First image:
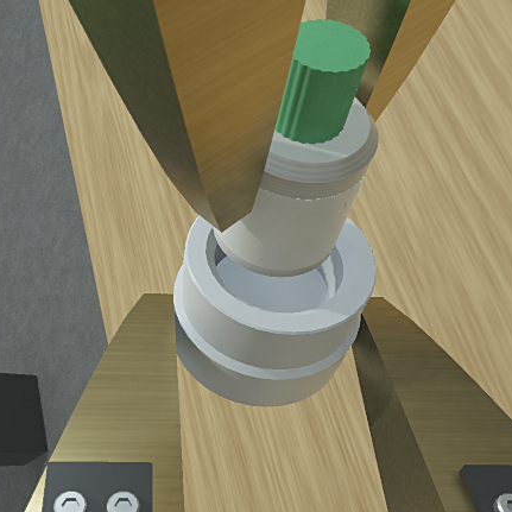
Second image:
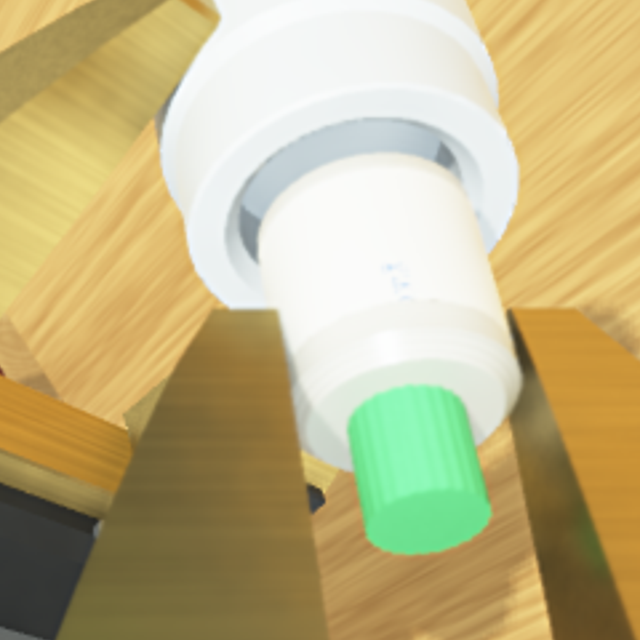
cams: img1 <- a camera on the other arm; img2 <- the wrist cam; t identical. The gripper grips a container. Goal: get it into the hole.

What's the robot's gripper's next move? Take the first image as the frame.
Tilt the container's rear end 3° away from the camera, pivoting on its leading end. Move the container 2.7 mm right and 1.4 mm towards the camera. Then push it straight in.
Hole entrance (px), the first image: [280, 254]
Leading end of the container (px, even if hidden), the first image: [272, 234]
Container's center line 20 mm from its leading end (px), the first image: [295, 155]
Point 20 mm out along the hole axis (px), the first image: [305, 175]
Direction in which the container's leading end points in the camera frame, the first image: [-0.02, 0.48, 0.88]
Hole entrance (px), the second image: [354, 221]
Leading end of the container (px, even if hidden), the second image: [361, 221]
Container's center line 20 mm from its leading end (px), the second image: [392, 360]
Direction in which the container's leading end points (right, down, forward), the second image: [-0.08, -0.81, 0.58]
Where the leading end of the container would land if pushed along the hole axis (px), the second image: [356, 201]
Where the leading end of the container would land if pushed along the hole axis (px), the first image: [269, 245]
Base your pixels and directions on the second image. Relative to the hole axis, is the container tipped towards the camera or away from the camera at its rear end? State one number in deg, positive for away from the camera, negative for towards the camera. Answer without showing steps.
1
